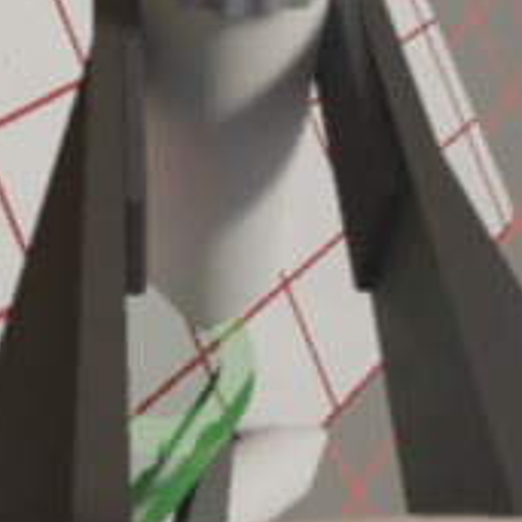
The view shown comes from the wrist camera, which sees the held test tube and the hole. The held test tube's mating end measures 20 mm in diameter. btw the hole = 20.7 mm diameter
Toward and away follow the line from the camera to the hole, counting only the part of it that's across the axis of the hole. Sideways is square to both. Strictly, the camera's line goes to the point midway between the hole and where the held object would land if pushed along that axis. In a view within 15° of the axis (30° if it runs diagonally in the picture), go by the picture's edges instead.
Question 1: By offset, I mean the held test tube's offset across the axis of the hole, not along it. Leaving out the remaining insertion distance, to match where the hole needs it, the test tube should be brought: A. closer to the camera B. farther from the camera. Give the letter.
A
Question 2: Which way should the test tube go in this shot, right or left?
It should go left.
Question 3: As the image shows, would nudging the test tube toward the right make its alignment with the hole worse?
Yes
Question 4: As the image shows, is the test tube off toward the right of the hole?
Yes
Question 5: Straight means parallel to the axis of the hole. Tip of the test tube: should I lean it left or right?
Left.
